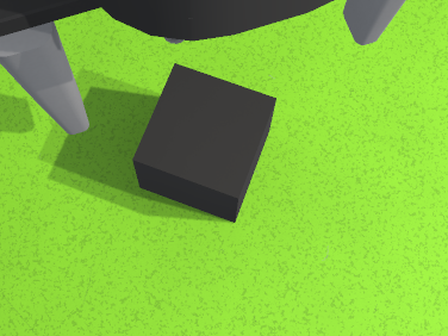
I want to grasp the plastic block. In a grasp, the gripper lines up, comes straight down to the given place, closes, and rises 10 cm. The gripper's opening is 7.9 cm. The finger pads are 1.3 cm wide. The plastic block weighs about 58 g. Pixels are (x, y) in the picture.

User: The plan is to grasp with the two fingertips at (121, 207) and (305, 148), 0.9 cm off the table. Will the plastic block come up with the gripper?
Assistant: No.
